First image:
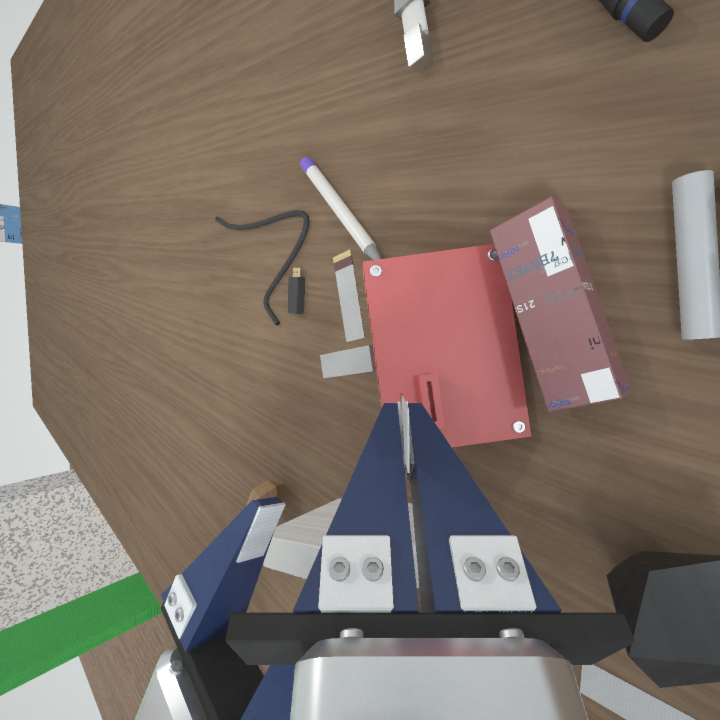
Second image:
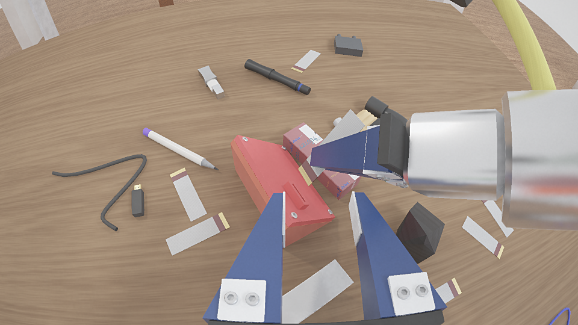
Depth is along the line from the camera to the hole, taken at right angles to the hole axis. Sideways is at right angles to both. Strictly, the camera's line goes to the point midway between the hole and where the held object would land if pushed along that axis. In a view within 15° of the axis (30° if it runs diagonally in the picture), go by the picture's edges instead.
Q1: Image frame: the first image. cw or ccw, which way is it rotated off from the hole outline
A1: cw
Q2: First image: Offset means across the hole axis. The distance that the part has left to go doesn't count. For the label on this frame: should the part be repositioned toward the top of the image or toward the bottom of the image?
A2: Top
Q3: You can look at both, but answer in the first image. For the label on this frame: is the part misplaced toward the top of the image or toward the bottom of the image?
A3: Bottom
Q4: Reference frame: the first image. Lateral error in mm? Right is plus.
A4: -15.9 mm
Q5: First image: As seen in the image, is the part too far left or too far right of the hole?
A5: Too far left
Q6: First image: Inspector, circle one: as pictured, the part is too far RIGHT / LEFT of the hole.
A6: Left
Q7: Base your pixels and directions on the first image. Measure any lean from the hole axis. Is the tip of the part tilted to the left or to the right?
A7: The tip is tilted to the right.
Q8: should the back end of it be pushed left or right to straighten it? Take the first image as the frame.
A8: right
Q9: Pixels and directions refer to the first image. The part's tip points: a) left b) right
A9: b
